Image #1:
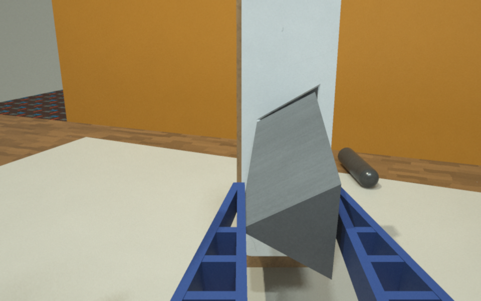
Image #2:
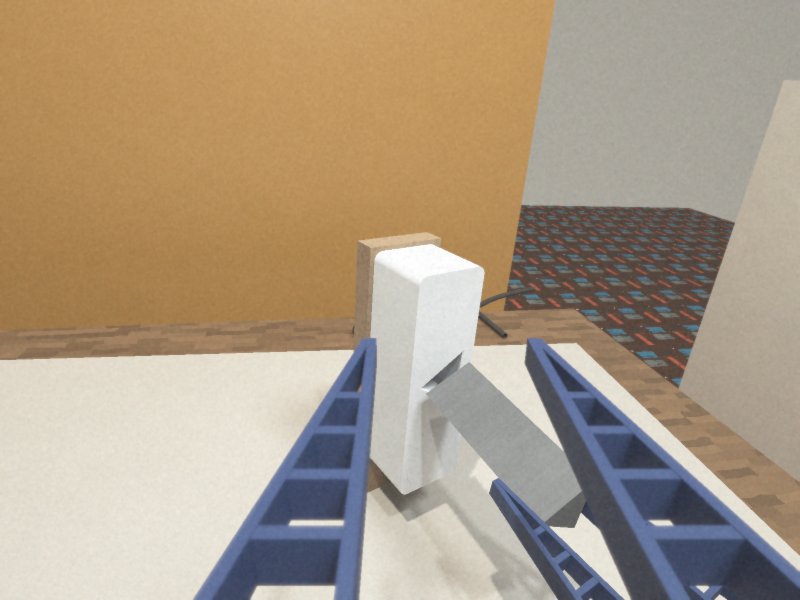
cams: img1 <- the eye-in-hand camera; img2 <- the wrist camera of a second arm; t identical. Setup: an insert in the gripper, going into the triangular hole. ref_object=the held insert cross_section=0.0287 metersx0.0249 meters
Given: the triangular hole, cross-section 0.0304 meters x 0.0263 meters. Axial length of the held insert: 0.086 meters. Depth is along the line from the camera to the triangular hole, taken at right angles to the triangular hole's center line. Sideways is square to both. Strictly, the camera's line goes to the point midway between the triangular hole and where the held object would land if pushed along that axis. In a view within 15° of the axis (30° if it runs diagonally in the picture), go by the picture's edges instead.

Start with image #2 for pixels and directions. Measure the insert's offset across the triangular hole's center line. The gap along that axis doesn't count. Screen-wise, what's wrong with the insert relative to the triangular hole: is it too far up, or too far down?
It's too far down on the screen.
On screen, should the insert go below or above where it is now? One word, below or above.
above
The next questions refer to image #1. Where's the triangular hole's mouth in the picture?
[297, 119]
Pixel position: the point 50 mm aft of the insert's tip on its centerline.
[298, 171]
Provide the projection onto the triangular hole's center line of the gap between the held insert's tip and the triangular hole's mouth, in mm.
6 mm
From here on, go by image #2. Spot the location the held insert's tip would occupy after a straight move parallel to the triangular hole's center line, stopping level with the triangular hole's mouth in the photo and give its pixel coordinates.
[444, 381]
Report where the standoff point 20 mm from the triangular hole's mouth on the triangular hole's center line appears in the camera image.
[472, 398]
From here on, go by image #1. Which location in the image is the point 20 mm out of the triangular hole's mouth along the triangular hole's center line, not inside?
[303, 130]
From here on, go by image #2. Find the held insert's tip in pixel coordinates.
[451, 386]
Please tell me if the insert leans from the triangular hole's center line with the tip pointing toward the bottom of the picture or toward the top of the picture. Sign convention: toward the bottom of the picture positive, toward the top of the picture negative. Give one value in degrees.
-7
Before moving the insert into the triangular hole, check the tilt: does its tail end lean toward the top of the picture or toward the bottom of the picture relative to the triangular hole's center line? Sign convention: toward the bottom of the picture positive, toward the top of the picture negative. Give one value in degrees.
7
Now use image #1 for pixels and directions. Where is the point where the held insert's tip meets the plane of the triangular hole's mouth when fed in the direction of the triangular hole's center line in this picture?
[292, 119]
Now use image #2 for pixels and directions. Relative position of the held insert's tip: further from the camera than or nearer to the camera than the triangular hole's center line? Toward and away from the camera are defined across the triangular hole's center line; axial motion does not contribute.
nearer
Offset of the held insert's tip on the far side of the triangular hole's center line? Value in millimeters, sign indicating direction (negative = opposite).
-2
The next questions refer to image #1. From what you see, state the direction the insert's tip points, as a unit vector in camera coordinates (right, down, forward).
[0.09, -0.39, 0.92]
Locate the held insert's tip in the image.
[294, 123]
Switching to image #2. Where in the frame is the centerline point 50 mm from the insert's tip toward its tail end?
[512, 450]
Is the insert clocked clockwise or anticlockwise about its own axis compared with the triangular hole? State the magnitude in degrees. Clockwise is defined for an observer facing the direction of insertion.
0 deg
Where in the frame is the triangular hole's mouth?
[447, 379]
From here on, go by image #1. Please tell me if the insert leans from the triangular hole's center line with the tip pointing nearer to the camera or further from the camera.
nearer
